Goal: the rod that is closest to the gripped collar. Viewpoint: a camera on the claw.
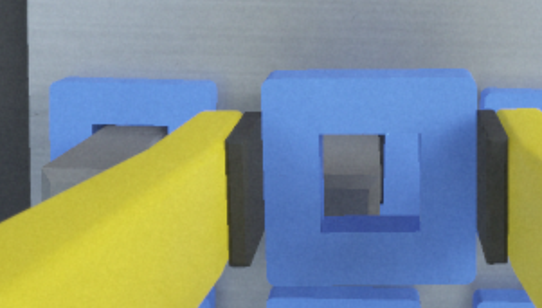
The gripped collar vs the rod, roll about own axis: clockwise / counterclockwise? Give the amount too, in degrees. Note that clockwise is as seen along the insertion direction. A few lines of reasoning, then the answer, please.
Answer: Across its leading end, its midline runs from x=270, y=169 to x=471, y=168
Matched to the rod, that would run from x=270, y=166 to x=471, y=171
So it's rolled about 2° counterclockwise
Final answer: Counterclockwise, 2 deg

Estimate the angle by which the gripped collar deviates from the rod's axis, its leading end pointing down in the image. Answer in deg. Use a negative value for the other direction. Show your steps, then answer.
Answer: Leading end at x=371, y=169
10 mm back along its center line: x=369, y=187
If it were straight, that would be at x=371, y=183
The difference has a component of 3.5 px down in the image
At about 8.44 px/mm, that's 3.5 / 8.44 = 0.4 mm
Its back end leans asin(0.4 / 10) = 2° that way, so its leading end points up in the image
Final answer: -2

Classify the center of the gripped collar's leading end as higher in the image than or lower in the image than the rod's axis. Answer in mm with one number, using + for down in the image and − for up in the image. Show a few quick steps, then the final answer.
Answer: Leading end at x=371, y=169, rod at x=342, y=213
Gap along the axis ≈ 6.1 mm
Pushed straight on, it lands at x=371, y=160
Its miss has a component of 52.8 px up in the image
Scale that way ≈ 7.57 px/mm
Offset = 52.8 / 7.57 = 7.0 mm
Final answer: -7.0

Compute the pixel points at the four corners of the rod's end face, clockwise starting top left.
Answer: x=317, y=188, x=368, y=189, x=367, y=239, x=316, y=238

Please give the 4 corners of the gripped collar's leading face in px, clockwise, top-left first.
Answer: x=267, y=69, x=472, y=68, x=471, y=264, x=273, y=267

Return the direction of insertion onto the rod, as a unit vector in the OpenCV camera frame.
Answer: [-0.04, -0.15, 0.99]

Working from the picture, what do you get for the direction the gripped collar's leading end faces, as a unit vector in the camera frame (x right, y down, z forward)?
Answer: [-0.02, -0.19, 0.98]

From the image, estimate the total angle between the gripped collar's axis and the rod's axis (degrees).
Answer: 3 deg
